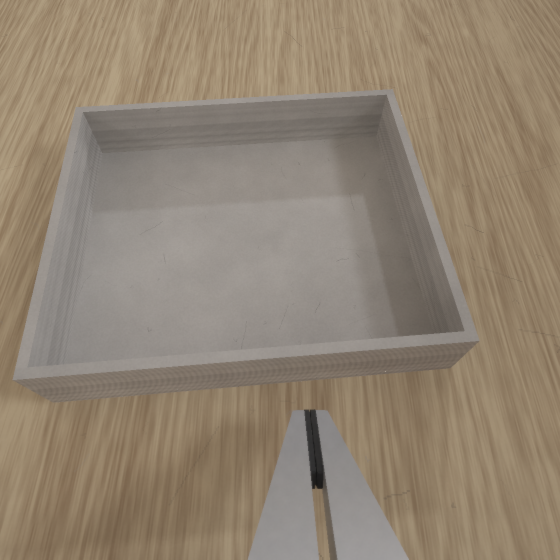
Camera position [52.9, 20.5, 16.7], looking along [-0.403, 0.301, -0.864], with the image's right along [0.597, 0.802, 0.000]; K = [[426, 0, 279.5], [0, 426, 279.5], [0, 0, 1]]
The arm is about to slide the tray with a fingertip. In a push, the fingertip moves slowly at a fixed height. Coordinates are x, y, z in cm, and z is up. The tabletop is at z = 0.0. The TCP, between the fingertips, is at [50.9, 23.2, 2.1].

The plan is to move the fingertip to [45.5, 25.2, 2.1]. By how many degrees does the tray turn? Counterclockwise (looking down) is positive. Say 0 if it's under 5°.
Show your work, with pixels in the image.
The push goes from [309, 416] to [262, 273].
In the image, it goes mostly up.
The center of mass is at [246, 233]. Projected to the push's height, it's at [244, 216].
The push's line passes through the center of mass.
Pushing up, through the center of mass, slides it with almost no turn.
Answer: 0
